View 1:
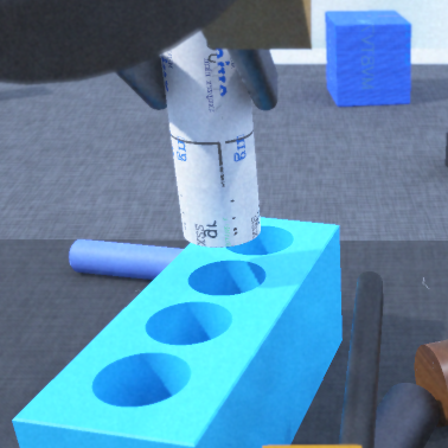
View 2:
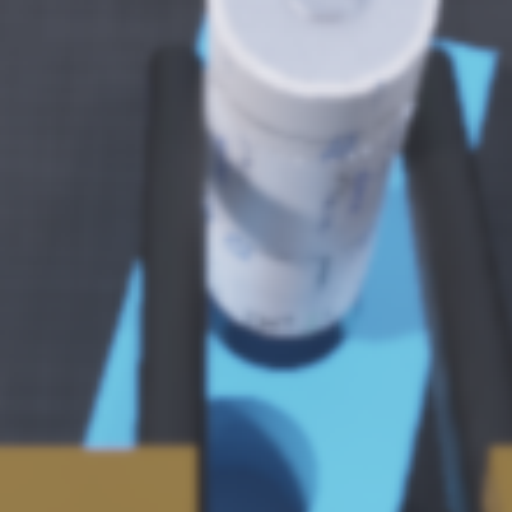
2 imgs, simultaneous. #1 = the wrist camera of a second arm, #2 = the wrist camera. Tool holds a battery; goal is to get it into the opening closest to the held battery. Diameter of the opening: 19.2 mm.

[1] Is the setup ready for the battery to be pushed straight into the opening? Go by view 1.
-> Yes. It's lined up and straight, so slide it straight in.

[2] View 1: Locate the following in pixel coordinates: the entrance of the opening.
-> (227, 277)

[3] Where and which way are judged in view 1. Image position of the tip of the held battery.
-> (222, 232)

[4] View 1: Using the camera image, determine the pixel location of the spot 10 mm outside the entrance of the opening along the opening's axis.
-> (223, 241)

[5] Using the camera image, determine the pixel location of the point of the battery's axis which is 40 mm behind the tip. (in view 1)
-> (205, 65)

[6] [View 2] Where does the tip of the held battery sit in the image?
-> (285, 258)

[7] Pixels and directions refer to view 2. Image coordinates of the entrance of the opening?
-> (280, 294)

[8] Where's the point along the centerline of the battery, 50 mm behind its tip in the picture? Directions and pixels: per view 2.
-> (312, 70)

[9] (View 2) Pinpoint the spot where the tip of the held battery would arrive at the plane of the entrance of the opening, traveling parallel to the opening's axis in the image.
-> (280, 292)

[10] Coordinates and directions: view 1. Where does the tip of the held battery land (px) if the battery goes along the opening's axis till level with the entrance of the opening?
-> (227, 276)
